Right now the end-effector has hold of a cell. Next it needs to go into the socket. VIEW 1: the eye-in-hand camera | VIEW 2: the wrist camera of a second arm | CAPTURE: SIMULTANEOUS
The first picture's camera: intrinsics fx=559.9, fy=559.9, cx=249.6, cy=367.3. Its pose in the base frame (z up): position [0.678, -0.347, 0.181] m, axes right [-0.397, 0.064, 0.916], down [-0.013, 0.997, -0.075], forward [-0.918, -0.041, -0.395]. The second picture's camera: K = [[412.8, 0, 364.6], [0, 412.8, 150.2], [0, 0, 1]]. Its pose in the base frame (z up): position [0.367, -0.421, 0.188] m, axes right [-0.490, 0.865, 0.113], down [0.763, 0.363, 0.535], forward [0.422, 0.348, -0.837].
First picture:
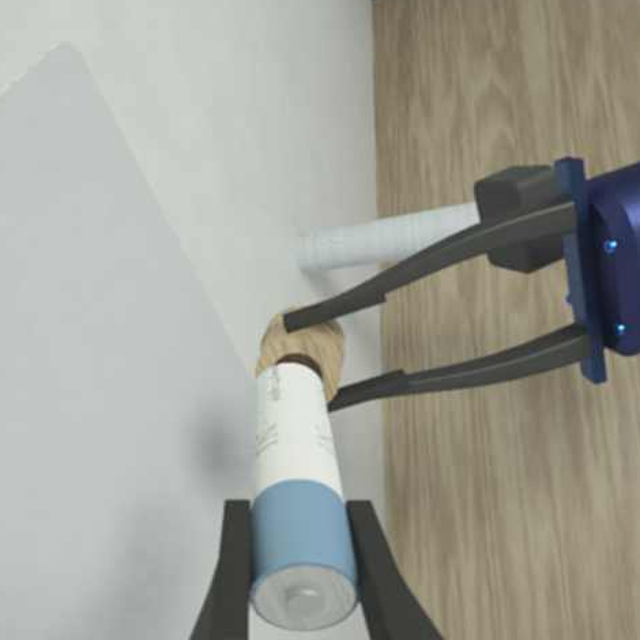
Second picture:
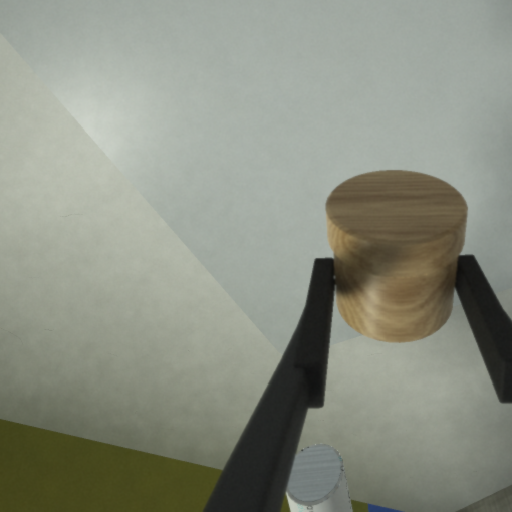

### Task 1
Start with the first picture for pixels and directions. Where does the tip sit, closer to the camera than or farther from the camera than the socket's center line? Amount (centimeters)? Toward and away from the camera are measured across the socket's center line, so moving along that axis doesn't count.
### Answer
3.08 cm closer
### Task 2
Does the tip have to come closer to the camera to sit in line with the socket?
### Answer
no
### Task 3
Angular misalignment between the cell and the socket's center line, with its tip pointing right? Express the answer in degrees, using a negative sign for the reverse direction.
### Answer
-10
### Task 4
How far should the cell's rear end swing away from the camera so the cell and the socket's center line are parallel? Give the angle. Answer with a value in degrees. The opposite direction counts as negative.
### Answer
-2
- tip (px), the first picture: (287, 393)
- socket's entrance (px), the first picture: (296, 376)
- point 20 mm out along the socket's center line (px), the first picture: (291, 400)
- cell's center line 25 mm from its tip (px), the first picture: (292, 447)
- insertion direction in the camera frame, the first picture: [0.17, -0.46, 0.87]
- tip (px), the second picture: (314, 471)
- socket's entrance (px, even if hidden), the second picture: (394, 295)
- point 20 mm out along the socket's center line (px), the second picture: (393, 341)
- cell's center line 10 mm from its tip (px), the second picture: (318, 492)
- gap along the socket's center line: 6.65 cm
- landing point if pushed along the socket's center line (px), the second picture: (299, 330)
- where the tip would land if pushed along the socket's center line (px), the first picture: (306, 309)
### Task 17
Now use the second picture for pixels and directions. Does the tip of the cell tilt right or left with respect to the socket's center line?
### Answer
left
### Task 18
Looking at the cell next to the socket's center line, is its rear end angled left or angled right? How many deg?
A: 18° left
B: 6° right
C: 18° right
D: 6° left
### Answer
B
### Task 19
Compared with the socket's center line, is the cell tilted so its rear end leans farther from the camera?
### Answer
no
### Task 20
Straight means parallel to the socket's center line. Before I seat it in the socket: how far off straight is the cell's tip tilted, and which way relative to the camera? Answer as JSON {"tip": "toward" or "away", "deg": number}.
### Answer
{"tip": "away", "deg": 8}
